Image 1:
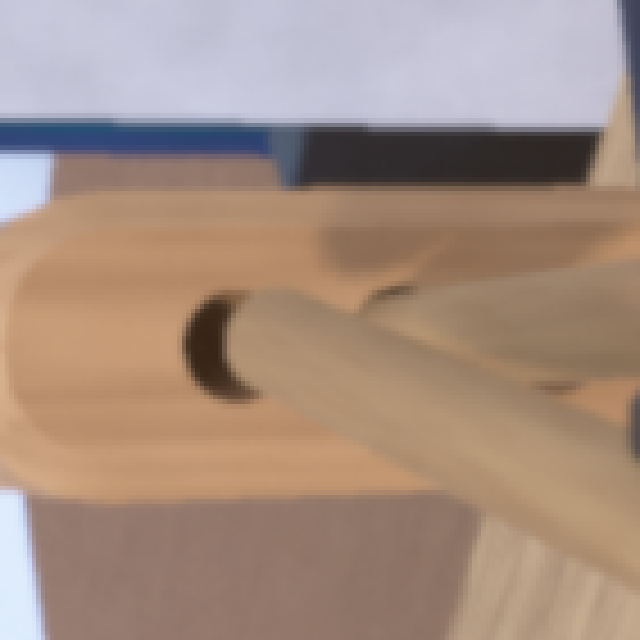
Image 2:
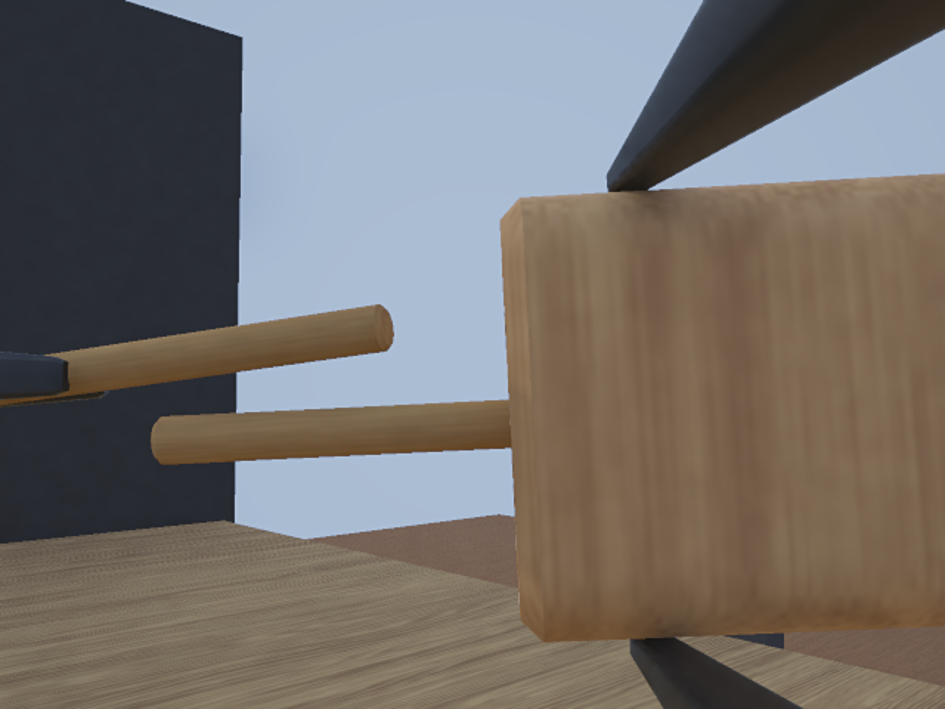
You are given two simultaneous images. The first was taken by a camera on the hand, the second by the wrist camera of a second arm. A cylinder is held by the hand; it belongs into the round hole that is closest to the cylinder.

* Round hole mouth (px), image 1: (237, 346)
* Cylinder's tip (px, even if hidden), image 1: (272, 338)
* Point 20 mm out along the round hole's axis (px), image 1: (363, 331)
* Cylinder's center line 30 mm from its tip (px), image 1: (567, 477)
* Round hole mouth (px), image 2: (505, 338)
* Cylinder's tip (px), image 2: (387, 327)
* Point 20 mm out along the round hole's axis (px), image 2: (312, 348)
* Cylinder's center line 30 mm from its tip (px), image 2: (133, 364)
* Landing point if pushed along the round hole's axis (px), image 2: (504, 321)
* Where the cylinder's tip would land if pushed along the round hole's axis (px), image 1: (203, 347)
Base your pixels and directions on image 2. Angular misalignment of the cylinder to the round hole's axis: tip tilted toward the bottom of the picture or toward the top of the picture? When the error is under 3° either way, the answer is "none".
Up
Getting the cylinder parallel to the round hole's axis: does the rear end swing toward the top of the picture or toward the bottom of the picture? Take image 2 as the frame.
Up
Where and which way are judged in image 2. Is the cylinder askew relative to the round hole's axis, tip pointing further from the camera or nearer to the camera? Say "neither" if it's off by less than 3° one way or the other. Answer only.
Nearer
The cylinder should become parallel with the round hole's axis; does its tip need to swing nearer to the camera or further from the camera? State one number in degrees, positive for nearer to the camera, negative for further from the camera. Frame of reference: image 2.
-11
